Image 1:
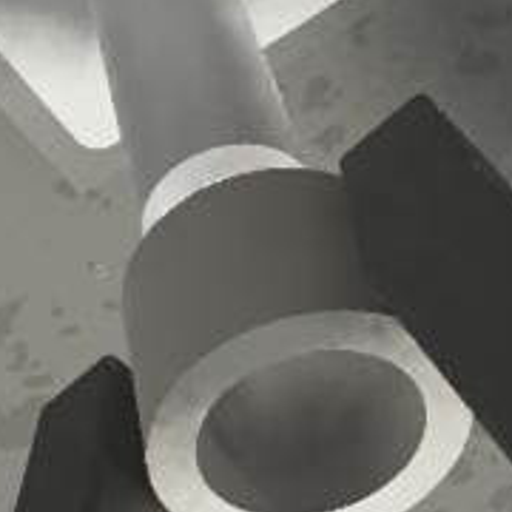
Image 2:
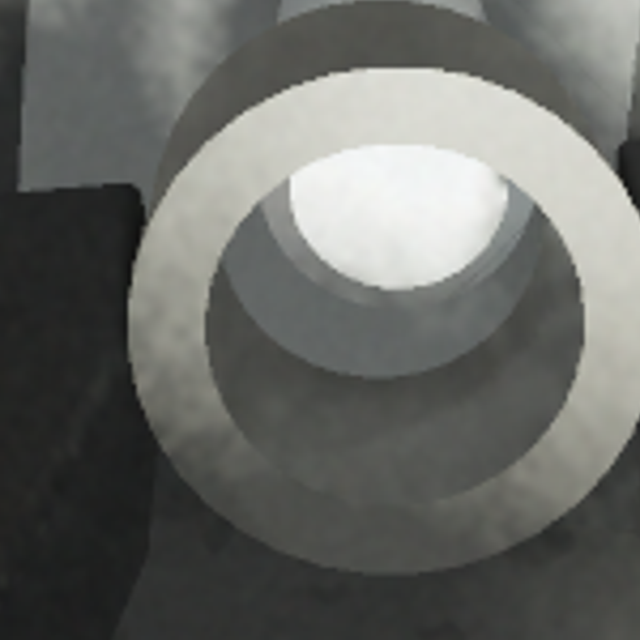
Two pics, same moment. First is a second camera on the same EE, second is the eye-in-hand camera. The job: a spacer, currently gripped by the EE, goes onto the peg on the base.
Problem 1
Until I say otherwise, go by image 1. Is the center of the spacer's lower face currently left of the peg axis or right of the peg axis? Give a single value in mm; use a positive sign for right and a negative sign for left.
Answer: 1.2
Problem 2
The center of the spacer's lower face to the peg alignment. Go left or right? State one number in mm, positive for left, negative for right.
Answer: 1.2
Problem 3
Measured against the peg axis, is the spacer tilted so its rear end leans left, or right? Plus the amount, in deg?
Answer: 1° left
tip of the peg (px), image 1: (236, 233)
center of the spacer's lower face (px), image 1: (267, 287)
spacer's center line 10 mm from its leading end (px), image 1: (290, 363)
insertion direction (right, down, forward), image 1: [-0.20, -0.62, 0.76]
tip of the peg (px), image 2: (399, 183)
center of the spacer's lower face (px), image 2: (380, 224)
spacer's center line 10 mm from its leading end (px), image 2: (388, 276)
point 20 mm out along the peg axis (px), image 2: (410, 278)
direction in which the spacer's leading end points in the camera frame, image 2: [-0.03, -0.27, 0.96]
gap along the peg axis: 9.3 mm
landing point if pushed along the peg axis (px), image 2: (377, 183)
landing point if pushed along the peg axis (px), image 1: (247, 225)
